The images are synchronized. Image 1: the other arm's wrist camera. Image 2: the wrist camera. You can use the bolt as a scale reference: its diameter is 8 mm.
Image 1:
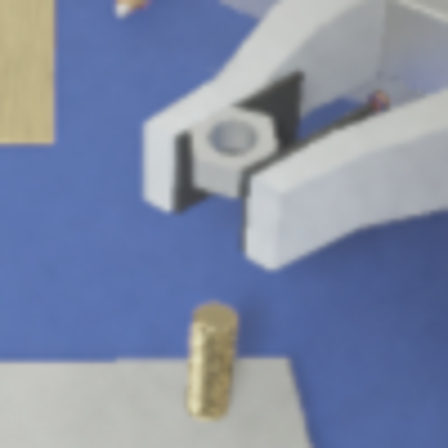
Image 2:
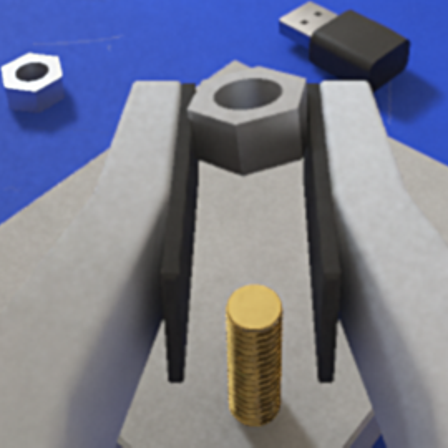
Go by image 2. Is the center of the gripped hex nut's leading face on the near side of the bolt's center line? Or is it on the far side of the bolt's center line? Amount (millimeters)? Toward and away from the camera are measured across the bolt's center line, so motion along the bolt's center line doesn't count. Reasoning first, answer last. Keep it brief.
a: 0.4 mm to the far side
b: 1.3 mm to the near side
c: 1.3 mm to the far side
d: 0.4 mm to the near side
Image 2: leading end at [254, 144], bolt at [254, 306]
Image 1: leading end at [232, 167], bolt at [215, 315]
Let g be the gap along the axis, d the offset away from image 2's camera, and s the offset to the right in image 2
s ≈ 0.1 mm
In image 2 it looks 17.9 mm out along the axis: 0.63 g + 0.78 d = 17.9
In image 1 it looks 24.3 mm out along the axis: 0.79 g - 0.47 d + 0.39 s = 24.3
Solving: g = 30.0 mm, d = -1.3 mm
=> b
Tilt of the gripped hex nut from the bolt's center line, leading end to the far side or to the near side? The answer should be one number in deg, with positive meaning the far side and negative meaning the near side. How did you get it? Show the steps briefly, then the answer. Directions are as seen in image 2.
If it were straight, the gripped hex nut would be seen about 49° from end-on
It's seen about 61° from end-on
Its top leans 61 - 49 = 12° to the far side, so its leading end points to the near side
=> -12
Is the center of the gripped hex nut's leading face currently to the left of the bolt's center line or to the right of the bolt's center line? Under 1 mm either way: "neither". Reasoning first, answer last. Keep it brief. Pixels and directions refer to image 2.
Leading end at [254, 144], bolt at [254, 306]
Gap along the axis ≈ 29.9 mm
Pushed straight on, it lands at [255, 313]
Its miss has a component of 0.7 px right
Scale that way ≈ 7.32 px/mm
Offset = 0.7 / 7.32 = 0.1 mm
=> neither
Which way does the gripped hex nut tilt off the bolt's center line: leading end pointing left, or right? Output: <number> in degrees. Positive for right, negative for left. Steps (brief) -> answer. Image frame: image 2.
Leading end at [254, 144]
10 mm back along its center line: [244, 68]
If it were straight, that would be at [253, 77]
The difference has a component of 8.9 px left
At about 8.68 px/mm, that's 8.9 / 8.68 = 1.0 mm
Its top leans asin(1.0 / 10) = 6° that way, so its leading end points right
=> 6
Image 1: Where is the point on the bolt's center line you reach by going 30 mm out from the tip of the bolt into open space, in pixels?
[228, 169]
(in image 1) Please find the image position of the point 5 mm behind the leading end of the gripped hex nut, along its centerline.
[232, 145]
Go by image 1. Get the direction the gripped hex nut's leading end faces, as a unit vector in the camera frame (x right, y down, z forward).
[0.13, 0.65, 0.75]
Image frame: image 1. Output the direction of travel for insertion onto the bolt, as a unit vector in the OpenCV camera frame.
[0.03, 0.80, 0.60]
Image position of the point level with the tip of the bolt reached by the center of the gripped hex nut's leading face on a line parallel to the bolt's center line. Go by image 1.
[219, 312]
